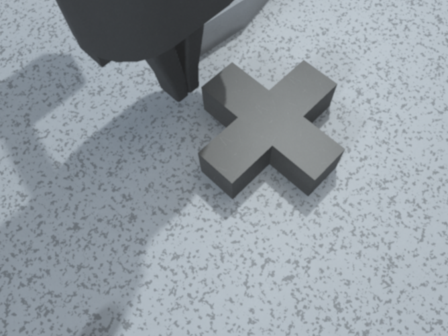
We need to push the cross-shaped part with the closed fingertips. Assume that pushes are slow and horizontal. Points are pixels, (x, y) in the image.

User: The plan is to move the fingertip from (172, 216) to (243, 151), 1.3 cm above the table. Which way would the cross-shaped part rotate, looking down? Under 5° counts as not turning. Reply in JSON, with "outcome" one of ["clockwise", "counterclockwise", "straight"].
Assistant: {"outcome": "straight"}
